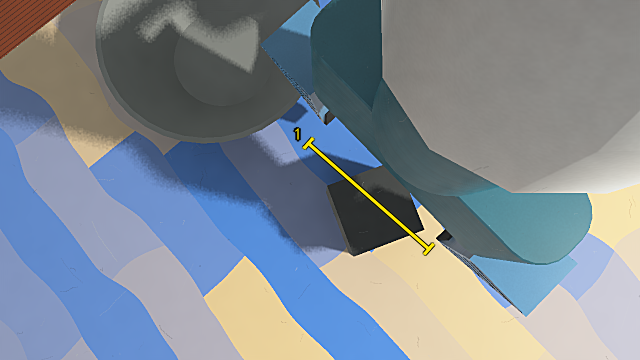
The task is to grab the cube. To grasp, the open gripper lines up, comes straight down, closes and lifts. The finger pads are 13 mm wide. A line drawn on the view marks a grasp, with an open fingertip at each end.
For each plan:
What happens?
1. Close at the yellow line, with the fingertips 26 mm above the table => It's held firmly, and lifts cleanly.
